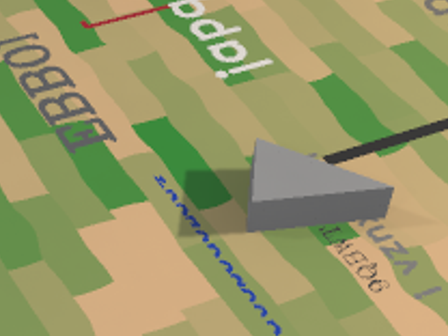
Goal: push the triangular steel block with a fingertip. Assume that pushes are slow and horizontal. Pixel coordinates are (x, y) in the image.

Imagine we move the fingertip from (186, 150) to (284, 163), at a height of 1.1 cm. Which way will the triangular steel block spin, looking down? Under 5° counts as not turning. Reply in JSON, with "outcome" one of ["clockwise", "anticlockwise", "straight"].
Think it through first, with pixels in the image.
In the image, it goes mostly right.
The center of mass is at (297, 190).
The push's line passes above the center of mass.
Pushing right, above the center of mass, turns it clockwise.
Answer: {"outcome": "clockwise"}
